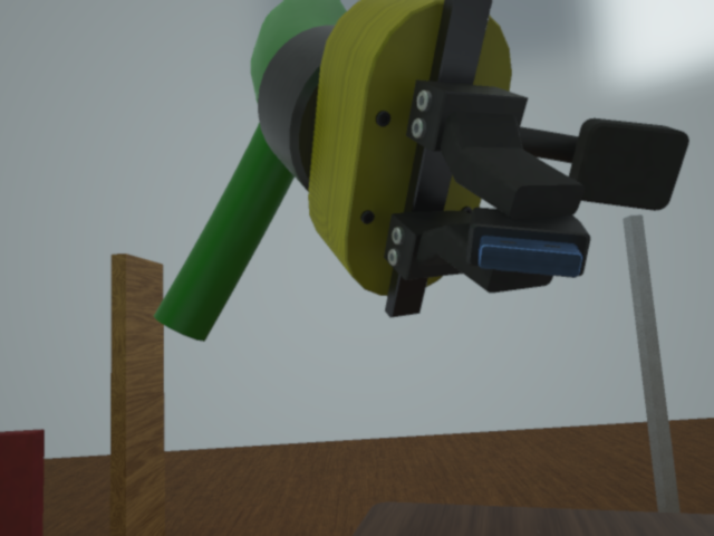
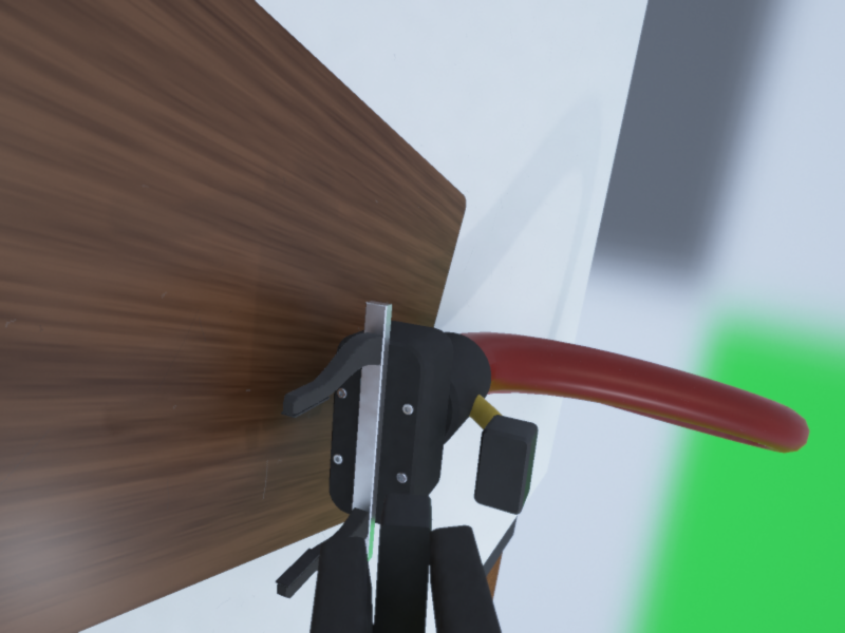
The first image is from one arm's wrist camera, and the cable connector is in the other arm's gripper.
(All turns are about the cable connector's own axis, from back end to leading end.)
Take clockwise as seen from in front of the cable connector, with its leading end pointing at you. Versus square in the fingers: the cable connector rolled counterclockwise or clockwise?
Counterclockwise
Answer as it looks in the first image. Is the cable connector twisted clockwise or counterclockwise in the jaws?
Counterclockwise
